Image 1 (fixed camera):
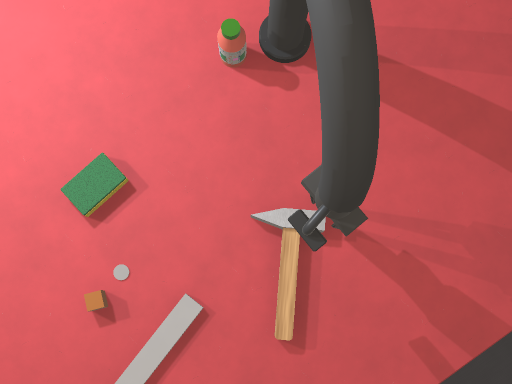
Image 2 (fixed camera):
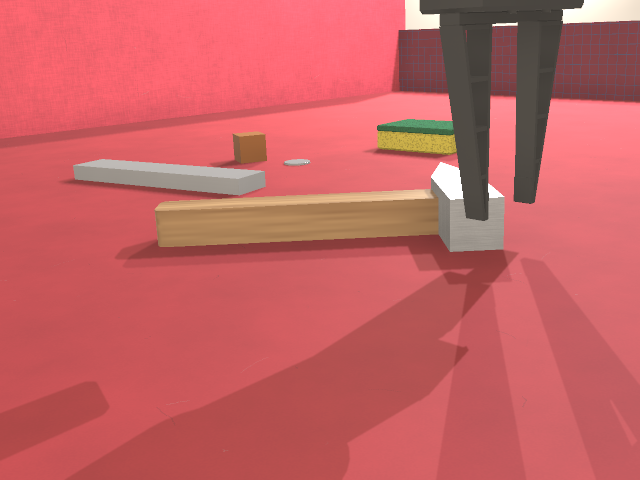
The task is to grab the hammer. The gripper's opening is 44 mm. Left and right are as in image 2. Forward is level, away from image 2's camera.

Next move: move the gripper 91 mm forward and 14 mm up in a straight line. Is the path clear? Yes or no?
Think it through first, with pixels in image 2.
Path of the gripper's tip: (501, 210) to (470, 158)
Height above the table: 23 mm to 37 mm
After 12 mm, a finger hits the hammer at (467, 198).
Answer: No
